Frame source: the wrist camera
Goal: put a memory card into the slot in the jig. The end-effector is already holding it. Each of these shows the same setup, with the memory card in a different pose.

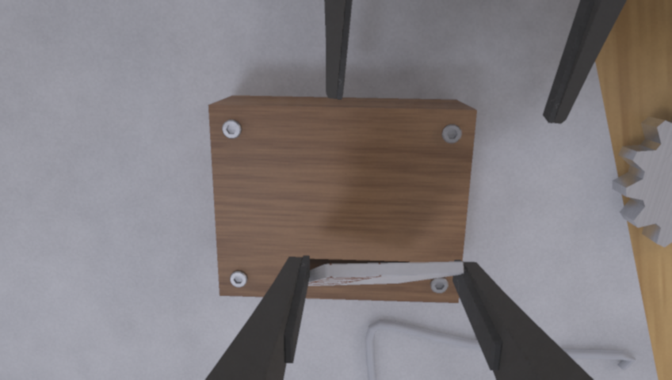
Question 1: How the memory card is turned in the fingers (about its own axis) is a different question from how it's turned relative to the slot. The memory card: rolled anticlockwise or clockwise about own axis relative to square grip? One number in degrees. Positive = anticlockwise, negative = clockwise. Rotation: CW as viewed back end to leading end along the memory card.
+4
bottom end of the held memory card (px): [347, 280]
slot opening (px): [358, 267]
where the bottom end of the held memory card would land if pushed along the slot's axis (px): [347, 254]

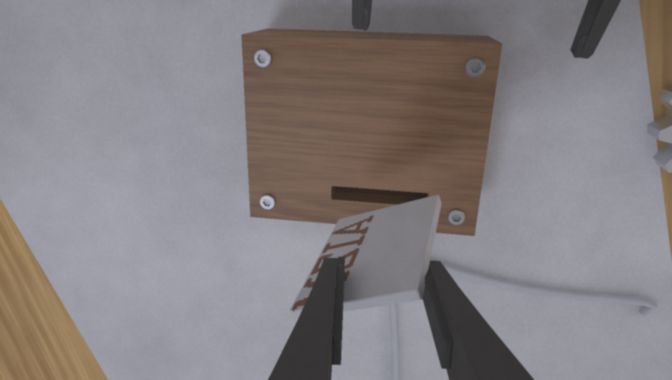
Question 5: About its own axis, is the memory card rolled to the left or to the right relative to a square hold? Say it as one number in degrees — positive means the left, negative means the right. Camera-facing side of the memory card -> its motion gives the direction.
+25
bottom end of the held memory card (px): [388, 211]
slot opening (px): [379, 196]
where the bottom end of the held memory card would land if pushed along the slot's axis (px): [392, 177]

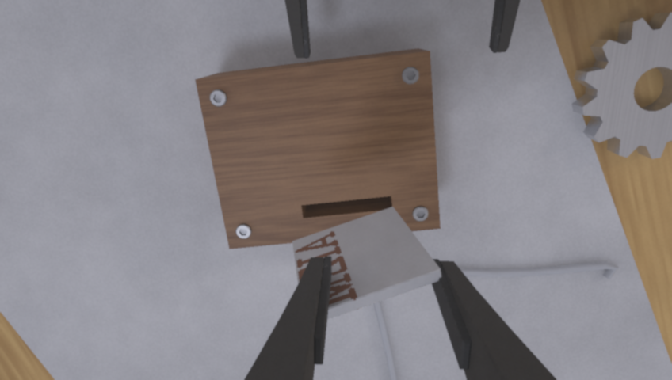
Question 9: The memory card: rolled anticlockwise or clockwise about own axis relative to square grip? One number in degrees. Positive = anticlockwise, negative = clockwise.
+18
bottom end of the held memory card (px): [344, 227]
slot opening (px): [346, 207]
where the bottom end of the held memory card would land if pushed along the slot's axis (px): [345, 188]

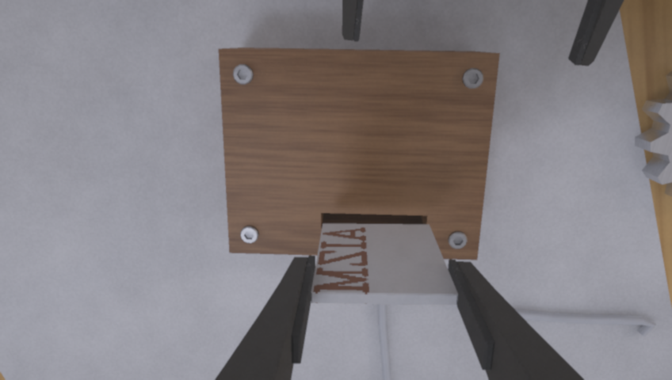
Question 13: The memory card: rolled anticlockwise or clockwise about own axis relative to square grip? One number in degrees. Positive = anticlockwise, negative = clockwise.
+1
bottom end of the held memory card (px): [375, 228]
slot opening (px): [373, 222]
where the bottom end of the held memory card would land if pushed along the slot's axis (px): [374, 214]

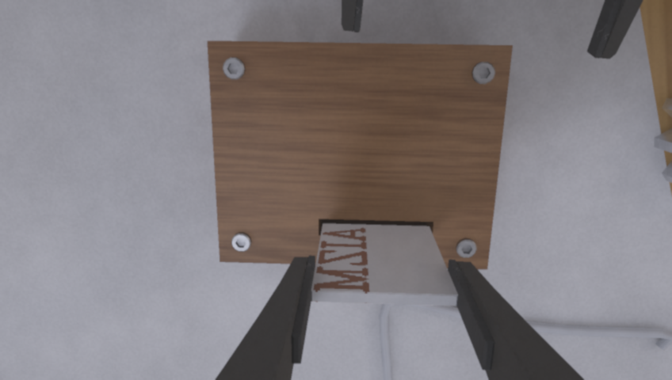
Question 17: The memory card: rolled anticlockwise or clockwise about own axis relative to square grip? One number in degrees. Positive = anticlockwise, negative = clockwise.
0
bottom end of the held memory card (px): [375, 228]
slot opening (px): [375, 228]
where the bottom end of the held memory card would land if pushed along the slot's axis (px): [375, 228]
